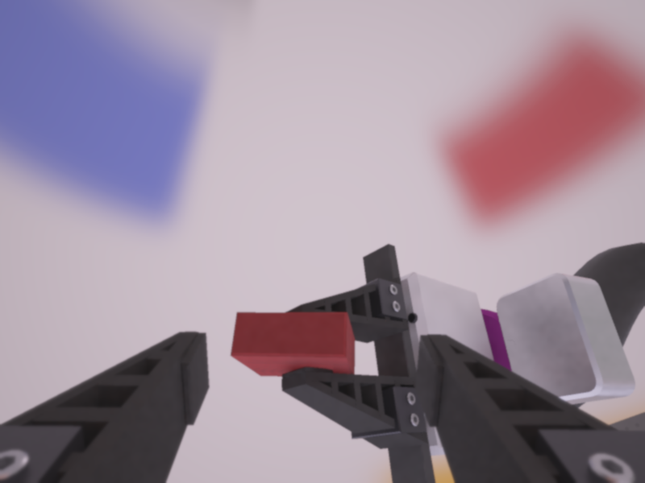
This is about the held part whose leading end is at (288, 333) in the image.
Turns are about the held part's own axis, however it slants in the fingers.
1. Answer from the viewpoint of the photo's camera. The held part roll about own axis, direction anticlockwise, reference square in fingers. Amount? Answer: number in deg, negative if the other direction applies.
-7
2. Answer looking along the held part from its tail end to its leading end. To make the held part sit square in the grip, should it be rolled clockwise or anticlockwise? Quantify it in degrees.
7° clockwise
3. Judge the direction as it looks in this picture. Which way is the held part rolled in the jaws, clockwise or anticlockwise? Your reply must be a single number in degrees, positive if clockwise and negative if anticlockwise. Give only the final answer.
7
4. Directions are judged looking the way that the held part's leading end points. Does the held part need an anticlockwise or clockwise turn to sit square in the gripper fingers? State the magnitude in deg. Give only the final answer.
7° clockwise
